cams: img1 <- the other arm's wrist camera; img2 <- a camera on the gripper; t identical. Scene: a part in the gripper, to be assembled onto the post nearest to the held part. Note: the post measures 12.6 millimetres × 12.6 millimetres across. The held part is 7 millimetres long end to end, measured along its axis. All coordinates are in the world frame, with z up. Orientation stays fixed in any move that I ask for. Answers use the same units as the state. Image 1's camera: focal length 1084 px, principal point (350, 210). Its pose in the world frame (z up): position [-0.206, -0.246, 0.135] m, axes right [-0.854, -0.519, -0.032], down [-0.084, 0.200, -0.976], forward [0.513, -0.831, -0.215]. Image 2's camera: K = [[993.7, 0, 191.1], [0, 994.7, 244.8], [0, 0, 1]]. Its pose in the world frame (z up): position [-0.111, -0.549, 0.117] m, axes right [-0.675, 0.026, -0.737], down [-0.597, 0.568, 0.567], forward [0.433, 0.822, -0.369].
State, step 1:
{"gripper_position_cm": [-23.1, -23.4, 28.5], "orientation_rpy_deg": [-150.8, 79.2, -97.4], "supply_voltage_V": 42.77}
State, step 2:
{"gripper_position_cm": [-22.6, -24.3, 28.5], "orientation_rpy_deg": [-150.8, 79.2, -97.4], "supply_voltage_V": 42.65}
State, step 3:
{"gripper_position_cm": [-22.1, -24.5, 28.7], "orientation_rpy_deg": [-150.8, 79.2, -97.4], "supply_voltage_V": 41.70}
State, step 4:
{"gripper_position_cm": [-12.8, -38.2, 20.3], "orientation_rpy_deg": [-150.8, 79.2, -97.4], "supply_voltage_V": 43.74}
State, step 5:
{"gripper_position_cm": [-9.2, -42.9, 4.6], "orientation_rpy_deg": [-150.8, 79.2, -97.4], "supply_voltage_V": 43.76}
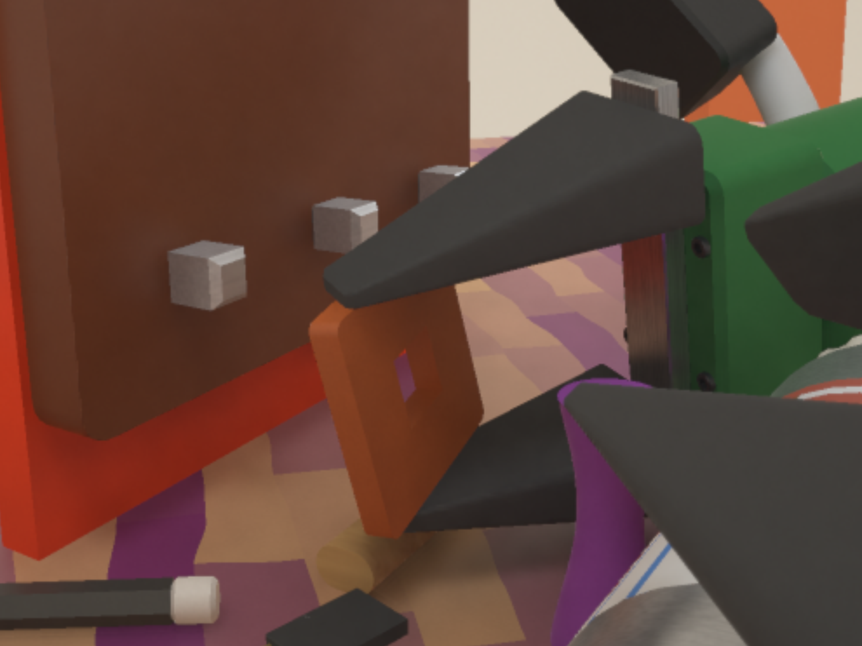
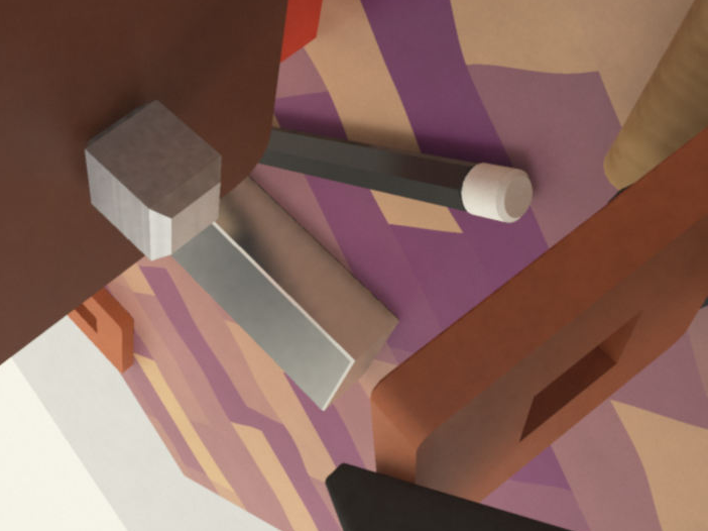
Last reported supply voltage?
43.76 V
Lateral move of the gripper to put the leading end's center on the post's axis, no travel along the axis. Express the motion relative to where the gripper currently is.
[0.0, 0.3, 1.7]
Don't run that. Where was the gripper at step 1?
[-23.1, -23.4, 28.5]
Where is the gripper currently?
[-9.2, -42.9, 4.6]
